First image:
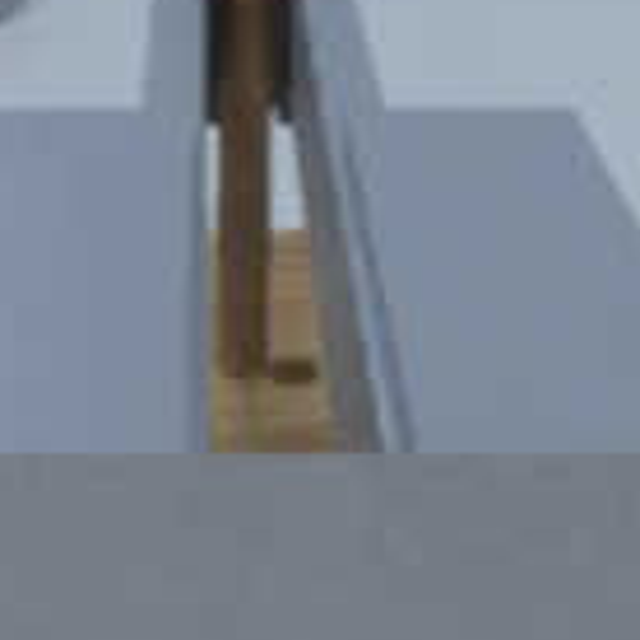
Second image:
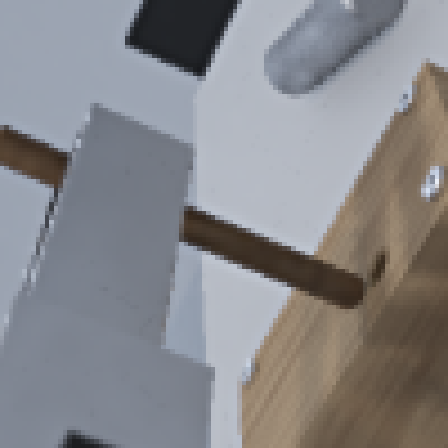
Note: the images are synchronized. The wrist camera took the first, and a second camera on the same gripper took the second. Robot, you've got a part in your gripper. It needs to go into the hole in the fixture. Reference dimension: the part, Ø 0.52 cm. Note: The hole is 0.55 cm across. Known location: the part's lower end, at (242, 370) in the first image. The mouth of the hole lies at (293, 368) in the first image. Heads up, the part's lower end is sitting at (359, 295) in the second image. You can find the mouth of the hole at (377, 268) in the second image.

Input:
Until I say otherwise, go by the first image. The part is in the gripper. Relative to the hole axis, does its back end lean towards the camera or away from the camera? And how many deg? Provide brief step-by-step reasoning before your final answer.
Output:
If it were straight, the part would be seen about 59° from end-on
It's seen about 59° from end-on
Its back end leans 59 - 59 = 0°
Answer: 0°

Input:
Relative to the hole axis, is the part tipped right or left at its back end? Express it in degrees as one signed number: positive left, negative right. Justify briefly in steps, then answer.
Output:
Leading end at (242, 370)
30 mm back along its center line: (244, 88)
If it were straight, that would be at (244, 88)
The difference has a component of 0.0 px left
At about 10.62 px/mm, that's 0.0 / 10.62 = 0.0 mm
Its back end leans asin(0.0 / 30) = 0° that way
Answer: 0

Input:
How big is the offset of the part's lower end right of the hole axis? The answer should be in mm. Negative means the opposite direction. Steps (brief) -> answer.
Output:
Leading end at (242, 370), hole at (293, 368)
Gap along the axis ≈ 0.1 mm
Pushed straight in, it lands at (242, 372)
Its miss has a component of 50.8 px left
Scale that way ≈ 10.02 px/mm
Offset = 50.8 / 10.02 = 5.1 mm
Answer: -5.1
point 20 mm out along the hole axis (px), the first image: (296, 184)
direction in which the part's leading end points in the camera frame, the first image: [0.00, 0.95, 0.31]
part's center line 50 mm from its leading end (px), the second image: (35, 159)
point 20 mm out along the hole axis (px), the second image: (250, 214)
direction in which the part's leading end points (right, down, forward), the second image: [0.89, 0.40, 0.23]
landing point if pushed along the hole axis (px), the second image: (360, 296)
